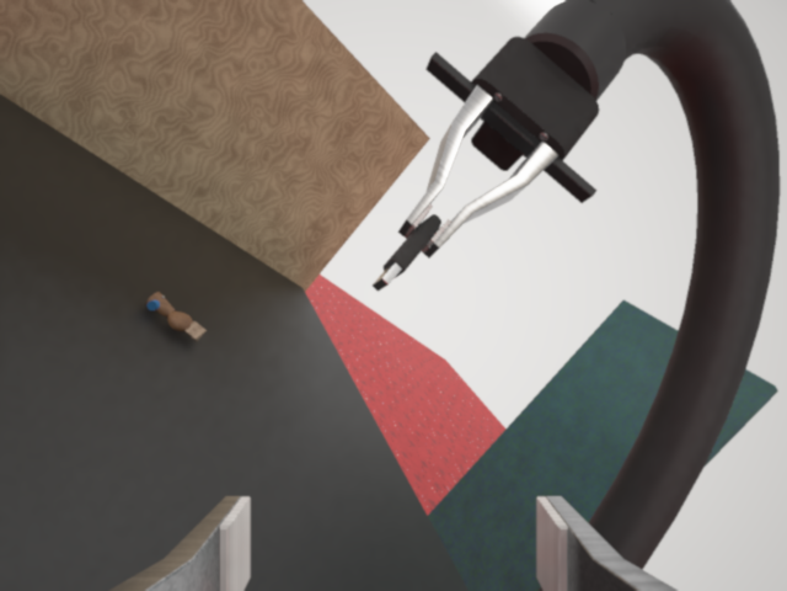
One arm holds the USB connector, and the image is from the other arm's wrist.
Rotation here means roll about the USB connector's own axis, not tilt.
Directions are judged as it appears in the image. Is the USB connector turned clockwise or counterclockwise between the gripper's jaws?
Clockwise
